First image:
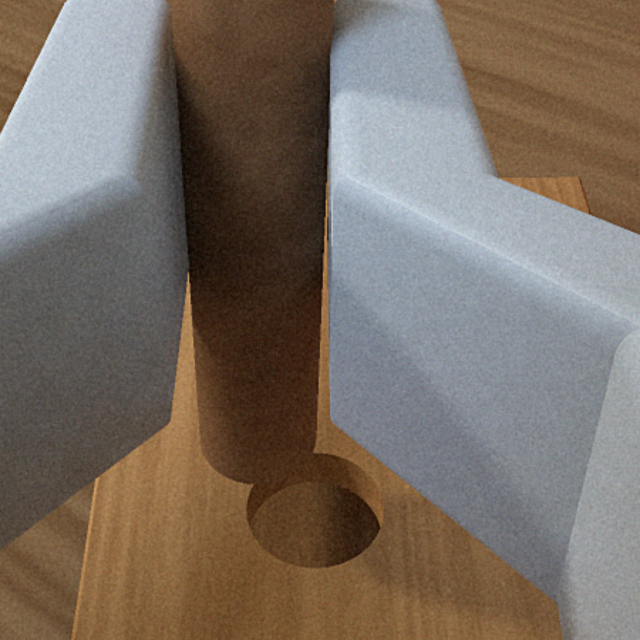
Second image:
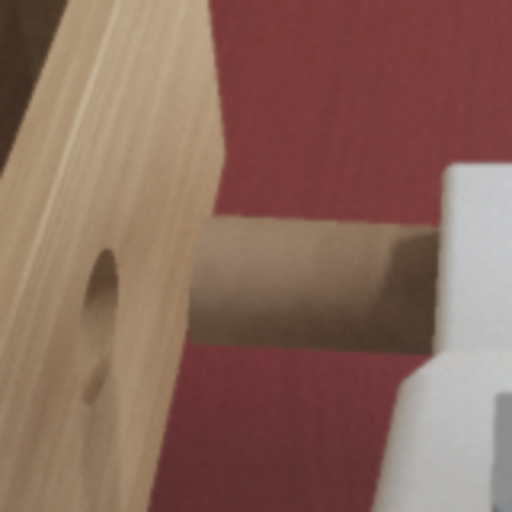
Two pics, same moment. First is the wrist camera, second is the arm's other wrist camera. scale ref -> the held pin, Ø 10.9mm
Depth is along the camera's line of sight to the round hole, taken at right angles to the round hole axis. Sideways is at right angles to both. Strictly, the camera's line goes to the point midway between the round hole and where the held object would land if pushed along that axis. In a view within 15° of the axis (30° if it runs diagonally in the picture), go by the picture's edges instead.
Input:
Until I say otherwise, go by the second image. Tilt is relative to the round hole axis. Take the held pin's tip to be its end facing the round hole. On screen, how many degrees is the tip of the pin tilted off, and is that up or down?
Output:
2°, up
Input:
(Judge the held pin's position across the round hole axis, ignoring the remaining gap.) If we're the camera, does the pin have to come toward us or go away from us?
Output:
away from us
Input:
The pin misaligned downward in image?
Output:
No
